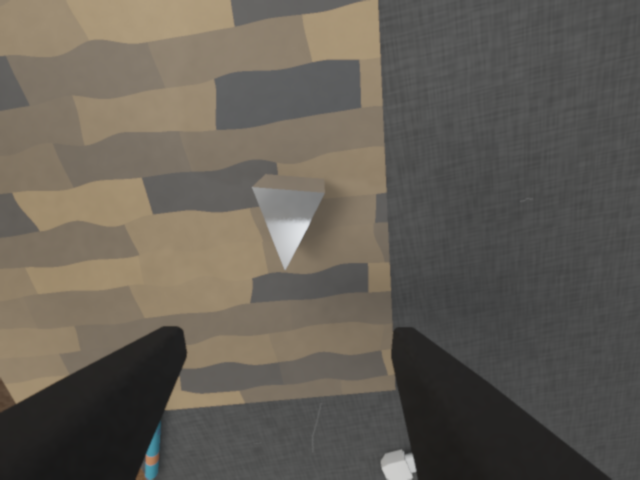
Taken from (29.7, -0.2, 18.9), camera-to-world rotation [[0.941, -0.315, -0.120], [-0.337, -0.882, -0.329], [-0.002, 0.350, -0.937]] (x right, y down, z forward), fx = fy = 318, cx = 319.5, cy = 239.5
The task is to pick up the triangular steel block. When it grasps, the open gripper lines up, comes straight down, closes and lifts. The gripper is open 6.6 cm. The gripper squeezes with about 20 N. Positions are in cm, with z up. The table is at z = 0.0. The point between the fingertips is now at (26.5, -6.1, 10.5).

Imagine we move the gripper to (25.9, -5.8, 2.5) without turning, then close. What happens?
It's held firmly, and lifts cleanly.

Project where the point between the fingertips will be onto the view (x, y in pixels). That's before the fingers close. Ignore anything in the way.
(289, 247)

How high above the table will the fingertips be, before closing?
2.5 cm
